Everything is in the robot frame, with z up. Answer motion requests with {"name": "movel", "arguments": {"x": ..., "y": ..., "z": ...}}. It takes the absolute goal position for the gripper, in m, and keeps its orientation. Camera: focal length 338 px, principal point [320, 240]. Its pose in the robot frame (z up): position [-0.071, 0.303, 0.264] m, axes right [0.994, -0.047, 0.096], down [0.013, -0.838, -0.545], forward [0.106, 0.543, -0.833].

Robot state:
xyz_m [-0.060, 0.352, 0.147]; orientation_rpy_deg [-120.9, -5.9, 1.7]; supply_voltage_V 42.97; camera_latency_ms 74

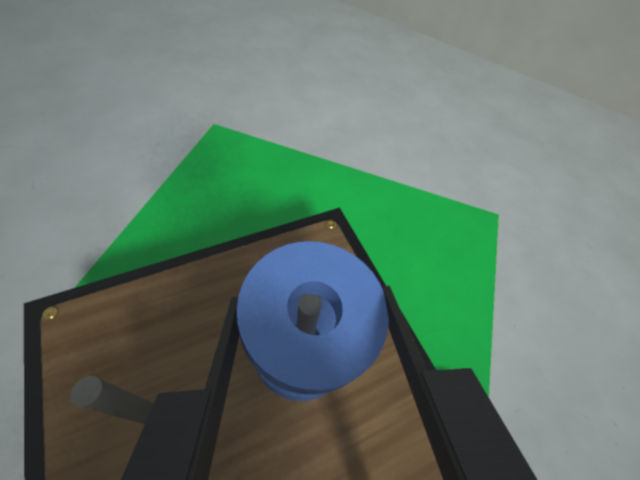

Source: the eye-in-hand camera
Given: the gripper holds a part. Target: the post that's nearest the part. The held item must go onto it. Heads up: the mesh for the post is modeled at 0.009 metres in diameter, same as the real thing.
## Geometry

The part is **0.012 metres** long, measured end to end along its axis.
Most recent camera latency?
74 ms
